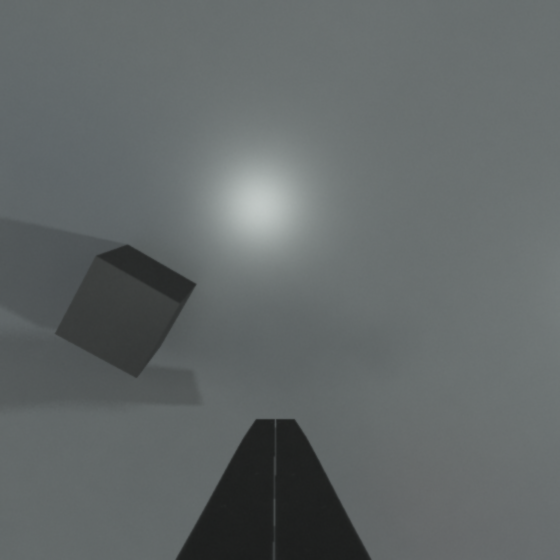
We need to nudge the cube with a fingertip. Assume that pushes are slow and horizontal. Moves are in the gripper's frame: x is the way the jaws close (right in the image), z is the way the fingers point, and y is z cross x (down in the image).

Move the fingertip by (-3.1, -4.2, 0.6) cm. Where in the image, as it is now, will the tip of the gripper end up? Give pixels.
(163, 290)

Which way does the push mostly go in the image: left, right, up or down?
up

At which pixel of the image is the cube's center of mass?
(132, 306)

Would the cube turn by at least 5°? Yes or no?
Yes
